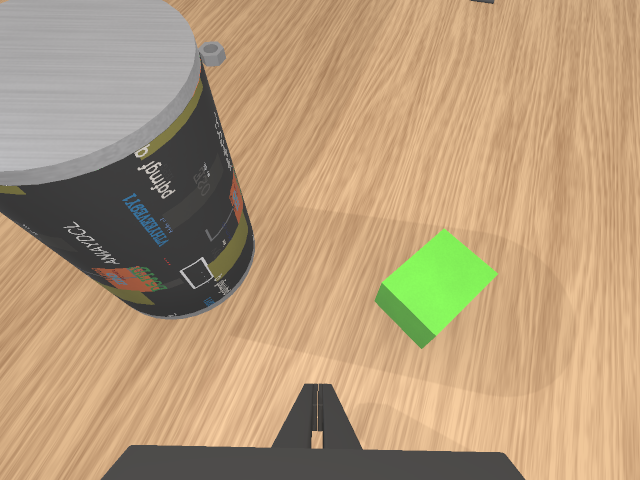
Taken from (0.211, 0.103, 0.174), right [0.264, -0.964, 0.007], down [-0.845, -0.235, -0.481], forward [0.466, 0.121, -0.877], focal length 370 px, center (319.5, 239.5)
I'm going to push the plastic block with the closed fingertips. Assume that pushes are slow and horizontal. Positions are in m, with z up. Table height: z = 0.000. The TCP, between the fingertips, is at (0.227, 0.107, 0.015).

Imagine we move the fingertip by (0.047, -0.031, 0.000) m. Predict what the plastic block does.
It slides along with almost no turn.
